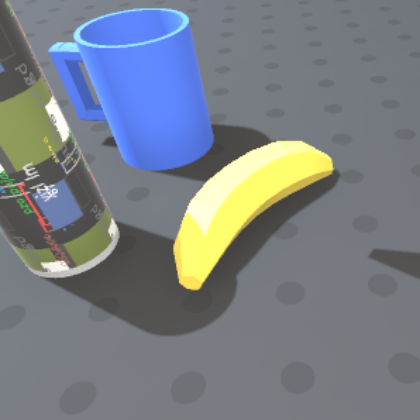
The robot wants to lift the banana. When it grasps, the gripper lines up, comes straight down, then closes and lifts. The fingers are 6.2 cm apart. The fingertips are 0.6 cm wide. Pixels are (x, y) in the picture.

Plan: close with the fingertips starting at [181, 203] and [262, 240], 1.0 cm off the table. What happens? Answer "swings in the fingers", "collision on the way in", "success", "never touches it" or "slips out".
success
